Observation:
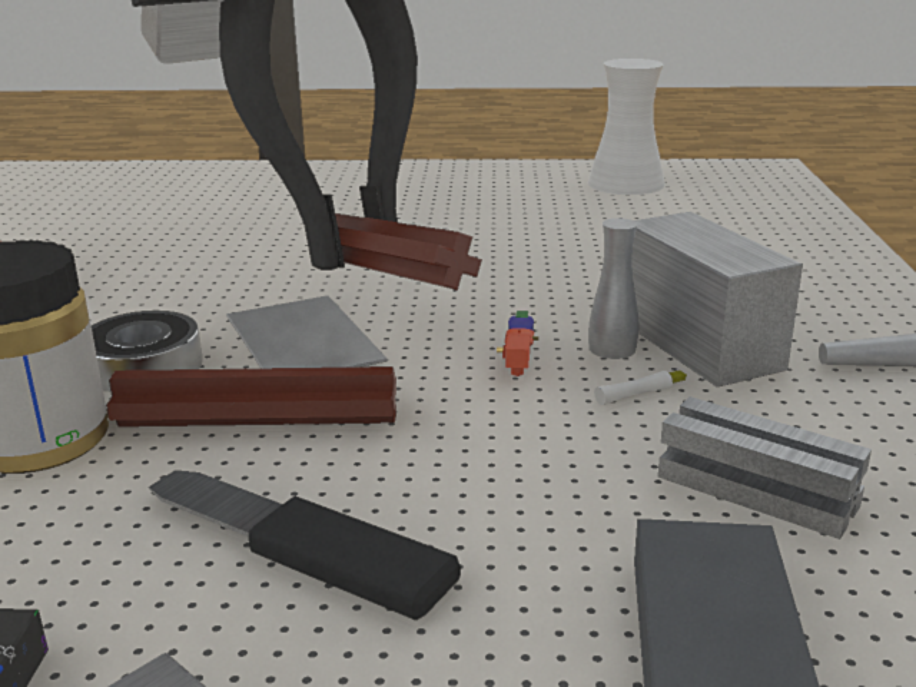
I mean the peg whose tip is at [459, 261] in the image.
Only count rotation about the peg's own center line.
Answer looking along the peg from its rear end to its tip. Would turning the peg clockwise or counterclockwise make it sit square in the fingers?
clockwise

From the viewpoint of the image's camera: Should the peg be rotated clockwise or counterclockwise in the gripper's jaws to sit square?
counterclockwise

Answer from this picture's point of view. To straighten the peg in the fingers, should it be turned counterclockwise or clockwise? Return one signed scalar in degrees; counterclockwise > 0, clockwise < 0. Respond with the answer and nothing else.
+27.2

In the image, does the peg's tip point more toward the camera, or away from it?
toward

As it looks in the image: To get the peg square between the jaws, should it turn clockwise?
no
